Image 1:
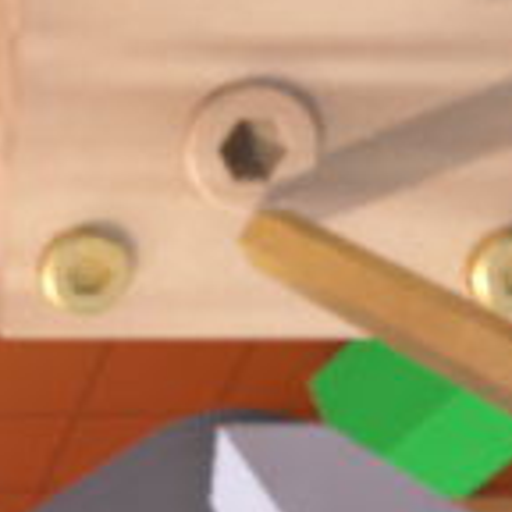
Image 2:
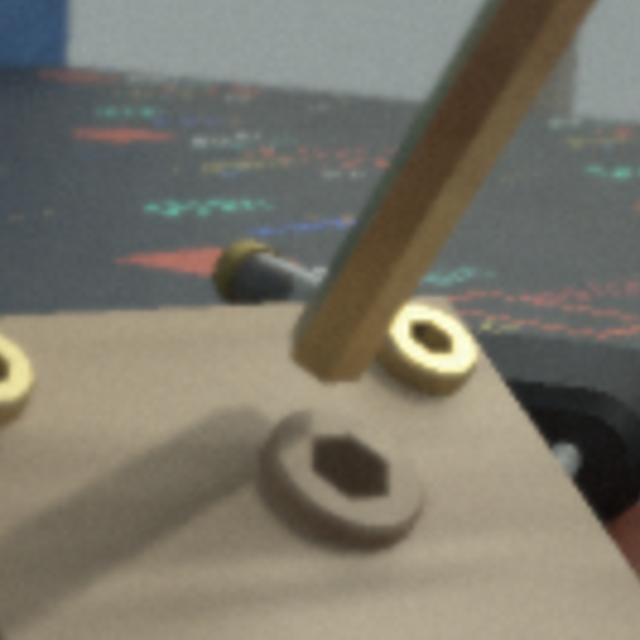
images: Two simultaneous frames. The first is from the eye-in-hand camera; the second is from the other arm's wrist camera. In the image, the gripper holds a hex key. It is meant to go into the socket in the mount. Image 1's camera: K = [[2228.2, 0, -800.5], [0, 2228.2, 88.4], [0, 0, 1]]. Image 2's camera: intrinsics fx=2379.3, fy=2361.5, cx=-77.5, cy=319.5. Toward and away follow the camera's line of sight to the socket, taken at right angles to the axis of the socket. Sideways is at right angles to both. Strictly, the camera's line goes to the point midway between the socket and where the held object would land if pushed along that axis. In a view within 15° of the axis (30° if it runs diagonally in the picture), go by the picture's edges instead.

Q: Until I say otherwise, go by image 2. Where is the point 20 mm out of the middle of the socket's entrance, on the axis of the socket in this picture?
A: (508, 221)

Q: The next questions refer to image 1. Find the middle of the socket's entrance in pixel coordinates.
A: (255, 150)

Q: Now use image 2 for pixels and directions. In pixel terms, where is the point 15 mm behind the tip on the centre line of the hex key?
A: (434, 175)

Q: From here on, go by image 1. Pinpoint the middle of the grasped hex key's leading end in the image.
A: (268, 237)

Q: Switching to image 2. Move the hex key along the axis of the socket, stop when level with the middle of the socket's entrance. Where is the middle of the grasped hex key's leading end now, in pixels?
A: (302, 392)

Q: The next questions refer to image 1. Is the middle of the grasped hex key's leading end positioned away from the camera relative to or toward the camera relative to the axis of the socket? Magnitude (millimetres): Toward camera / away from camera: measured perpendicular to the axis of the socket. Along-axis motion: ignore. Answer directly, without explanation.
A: 2.8 mm away

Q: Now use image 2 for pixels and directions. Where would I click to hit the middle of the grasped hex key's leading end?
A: (322, 359)

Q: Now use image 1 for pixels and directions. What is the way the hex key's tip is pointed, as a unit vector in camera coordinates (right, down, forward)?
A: [0.00, -0.19, 0.98]

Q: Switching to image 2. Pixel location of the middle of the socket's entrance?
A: (350, 466)

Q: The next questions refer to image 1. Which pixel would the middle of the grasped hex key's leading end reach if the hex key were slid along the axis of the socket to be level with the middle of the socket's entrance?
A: (250, 228)

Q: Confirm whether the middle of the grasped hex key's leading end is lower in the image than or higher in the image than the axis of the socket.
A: Lower

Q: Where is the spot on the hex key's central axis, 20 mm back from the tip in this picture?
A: (413, 315)
